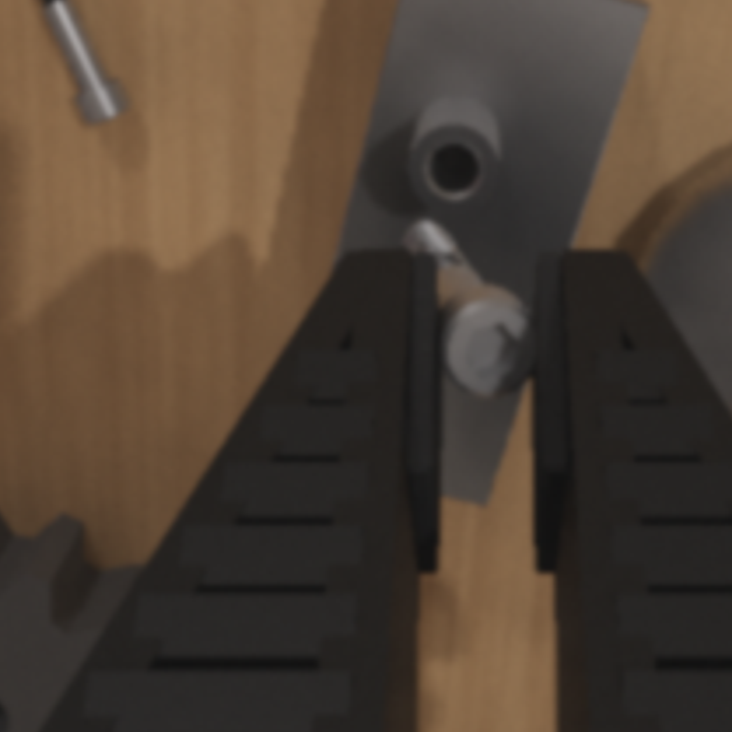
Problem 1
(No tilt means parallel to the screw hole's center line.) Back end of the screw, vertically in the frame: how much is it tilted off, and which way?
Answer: 5°, up
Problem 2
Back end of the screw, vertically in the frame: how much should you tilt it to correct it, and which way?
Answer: 5°, down
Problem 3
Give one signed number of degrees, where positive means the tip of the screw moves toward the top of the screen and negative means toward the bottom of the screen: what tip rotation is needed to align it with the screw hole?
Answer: 5
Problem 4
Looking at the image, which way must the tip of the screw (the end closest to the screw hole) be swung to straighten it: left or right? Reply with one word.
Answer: right
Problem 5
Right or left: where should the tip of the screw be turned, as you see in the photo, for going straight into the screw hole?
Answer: right
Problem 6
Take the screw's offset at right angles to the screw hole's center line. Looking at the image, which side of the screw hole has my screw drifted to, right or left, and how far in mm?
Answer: Left, 1.8 mm
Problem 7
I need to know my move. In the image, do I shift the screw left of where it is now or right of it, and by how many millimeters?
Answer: Right of it, 1.8 mm
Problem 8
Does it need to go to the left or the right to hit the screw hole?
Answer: right
